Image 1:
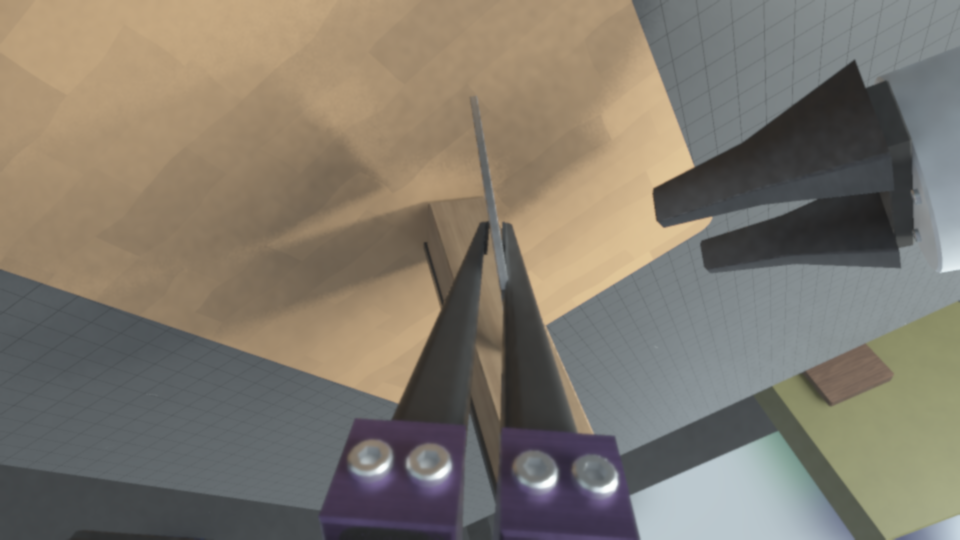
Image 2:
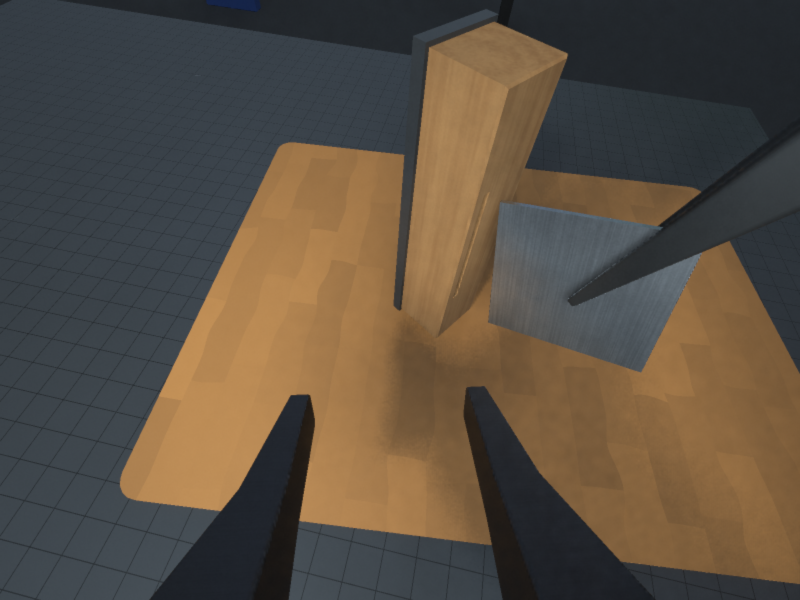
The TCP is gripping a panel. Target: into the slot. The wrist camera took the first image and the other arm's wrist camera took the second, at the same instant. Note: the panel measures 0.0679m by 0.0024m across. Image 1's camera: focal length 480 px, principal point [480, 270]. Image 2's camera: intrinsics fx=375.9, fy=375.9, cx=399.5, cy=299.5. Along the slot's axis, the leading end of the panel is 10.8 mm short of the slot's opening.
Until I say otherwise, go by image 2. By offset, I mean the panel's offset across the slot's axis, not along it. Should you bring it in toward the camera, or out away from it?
In toward the camera

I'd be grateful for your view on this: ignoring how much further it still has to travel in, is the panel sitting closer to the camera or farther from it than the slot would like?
farther

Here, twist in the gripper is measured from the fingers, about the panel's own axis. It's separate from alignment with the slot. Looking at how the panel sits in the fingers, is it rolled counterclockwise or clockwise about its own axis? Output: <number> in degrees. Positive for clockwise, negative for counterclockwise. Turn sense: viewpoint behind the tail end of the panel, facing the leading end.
-11

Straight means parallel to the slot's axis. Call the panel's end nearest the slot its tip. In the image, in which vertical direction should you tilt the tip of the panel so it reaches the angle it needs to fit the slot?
Up

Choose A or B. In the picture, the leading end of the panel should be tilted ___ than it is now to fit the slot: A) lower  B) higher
B

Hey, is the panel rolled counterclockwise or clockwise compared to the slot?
clockwise
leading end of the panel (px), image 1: [500, 277]
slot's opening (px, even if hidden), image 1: [520, 303]
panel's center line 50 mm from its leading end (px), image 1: [492, 219]
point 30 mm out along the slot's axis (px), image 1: [532, 255]
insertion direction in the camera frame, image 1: [-0.09, 0.67, 0.74]
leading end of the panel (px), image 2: [493, 268]
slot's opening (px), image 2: [468, 253]
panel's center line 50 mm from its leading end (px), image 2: [610, 298]
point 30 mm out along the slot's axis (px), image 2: [521, 293]
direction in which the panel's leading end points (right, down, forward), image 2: [-0.85, -0.28, 0.45]
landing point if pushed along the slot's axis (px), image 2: [476, 255]
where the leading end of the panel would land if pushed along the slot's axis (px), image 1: [497, 293]

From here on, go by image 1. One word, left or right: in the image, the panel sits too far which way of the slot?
left

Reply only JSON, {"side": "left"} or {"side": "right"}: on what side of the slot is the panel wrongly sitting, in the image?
{"side": "left"}
